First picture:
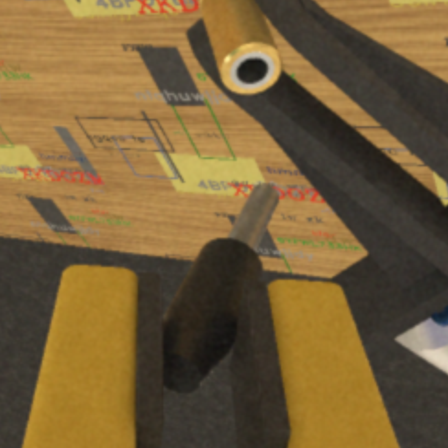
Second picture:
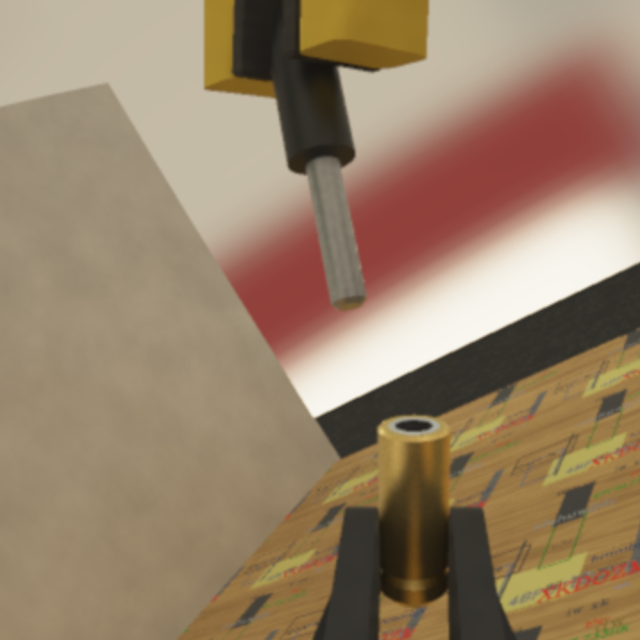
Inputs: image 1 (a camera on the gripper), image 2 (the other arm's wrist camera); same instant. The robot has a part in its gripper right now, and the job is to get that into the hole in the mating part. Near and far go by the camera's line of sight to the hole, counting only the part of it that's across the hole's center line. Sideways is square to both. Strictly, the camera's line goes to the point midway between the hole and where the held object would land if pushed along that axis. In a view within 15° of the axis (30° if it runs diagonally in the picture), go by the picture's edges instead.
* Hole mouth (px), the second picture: (414, 426)

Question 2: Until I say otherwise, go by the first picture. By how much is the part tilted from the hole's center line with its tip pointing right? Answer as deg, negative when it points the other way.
21

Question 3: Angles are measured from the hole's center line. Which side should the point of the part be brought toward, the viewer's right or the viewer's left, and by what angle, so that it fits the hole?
The viewer's left, 21°

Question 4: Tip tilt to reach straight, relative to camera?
19° toward the camera.

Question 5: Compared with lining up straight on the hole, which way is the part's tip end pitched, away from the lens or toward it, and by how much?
Away from the lens, 19°
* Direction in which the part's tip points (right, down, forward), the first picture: [0.42, -0.45, 0.79]

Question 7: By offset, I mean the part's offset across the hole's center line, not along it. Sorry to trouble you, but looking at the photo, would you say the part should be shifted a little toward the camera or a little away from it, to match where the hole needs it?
toward

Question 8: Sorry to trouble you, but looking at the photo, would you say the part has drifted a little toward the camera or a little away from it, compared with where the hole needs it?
away

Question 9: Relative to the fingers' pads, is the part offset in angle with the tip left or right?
Right

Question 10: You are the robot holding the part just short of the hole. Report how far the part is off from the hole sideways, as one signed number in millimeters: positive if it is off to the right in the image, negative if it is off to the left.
-3.6 mm

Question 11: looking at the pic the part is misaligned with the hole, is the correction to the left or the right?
to the right
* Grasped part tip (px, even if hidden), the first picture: (265, 194)
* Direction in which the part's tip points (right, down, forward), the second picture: [0.20, 0.97, -0.12]
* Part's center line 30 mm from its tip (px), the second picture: (305, 73)
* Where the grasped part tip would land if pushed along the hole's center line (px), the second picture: (353, 445)
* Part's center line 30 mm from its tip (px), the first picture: (201, 324)
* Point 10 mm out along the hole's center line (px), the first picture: (266, 111)
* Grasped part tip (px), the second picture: (350, 306)
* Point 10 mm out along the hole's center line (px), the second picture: (414, 346)
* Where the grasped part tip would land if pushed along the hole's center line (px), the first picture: (243, 123)
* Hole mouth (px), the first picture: (252, 70)

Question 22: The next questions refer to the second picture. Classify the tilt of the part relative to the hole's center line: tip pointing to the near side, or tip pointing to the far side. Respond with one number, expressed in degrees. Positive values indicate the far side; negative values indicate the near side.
-26
